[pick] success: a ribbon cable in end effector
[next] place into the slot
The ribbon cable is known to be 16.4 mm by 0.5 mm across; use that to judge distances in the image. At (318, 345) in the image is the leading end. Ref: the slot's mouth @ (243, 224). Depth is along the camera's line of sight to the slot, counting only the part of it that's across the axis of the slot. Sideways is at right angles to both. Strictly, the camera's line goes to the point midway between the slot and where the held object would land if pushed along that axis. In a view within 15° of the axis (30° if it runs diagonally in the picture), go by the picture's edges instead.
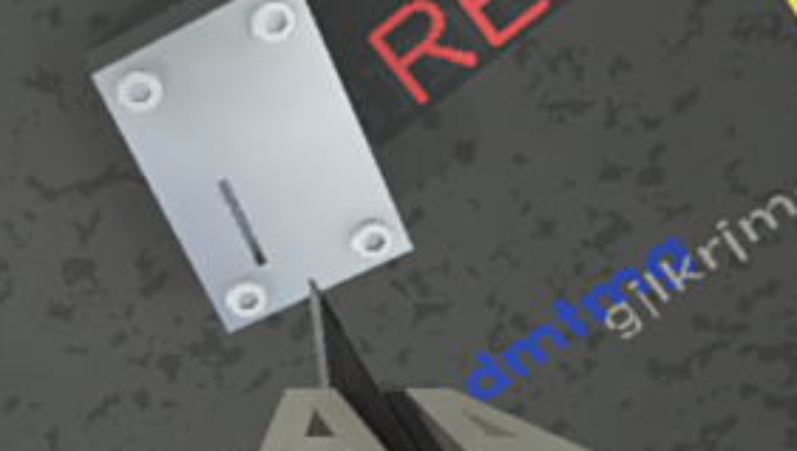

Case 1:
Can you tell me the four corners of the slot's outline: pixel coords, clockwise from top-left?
(216, 184), (226, 179), (268, 264), (259, 268)
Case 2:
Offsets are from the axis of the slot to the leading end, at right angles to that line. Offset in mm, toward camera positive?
11 mm
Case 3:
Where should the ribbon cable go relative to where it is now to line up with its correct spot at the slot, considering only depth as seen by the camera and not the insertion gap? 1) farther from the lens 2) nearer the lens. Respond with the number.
1
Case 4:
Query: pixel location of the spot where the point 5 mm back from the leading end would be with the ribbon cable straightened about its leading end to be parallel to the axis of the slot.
(333, 372)
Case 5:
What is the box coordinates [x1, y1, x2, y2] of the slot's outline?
[216, 179, 268, 268]
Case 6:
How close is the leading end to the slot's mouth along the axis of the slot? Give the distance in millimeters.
55 mm
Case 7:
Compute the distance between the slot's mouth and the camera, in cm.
15.7 cm
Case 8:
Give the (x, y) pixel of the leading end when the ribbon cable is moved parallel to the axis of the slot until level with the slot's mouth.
(215, 168)
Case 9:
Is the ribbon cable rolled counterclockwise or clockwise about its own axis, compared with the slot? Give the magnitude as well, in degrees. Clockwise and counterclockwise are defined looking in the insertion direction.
clockwise, 16°
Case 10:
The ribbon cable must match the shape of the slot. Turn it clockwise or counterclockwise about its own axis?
counterclockwise
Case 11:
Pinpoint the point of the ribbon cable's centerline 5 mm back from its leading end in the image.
(332, 371)
